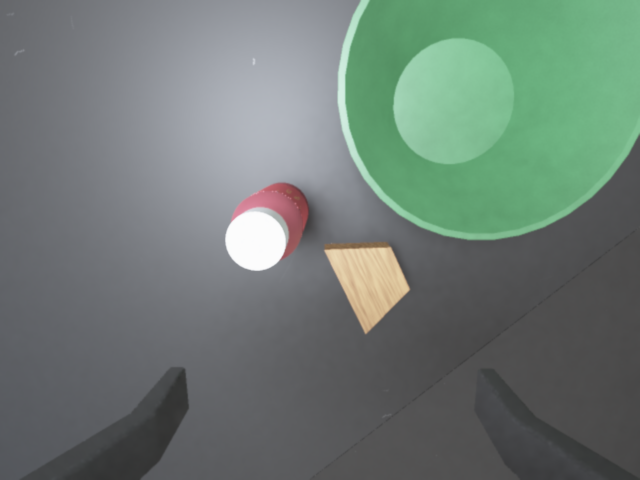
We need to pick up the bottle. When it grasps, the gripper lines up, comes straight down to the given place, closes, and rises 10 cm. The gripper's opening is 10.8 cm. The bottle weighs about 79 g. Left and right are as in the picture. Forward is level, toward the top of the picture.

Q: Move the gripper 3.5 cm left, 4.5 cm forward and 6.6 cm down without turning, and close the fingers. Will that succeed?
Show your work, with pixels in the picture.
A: Open fingertips: (159, 234) and (367, 234)
Their height above the table: 8.9 cm
Way in: clear.
The fingers overlap it by 1.8 cm from their tips.
Width at the pads: 2.7 cm
Once gripped, the pads press on it head-on.
Weight: about 79 g
Center of mass: (273, 220), 0.1 cm horizontally from the middle of where it's gripped
The pads can hold that.
Answer: Yes.
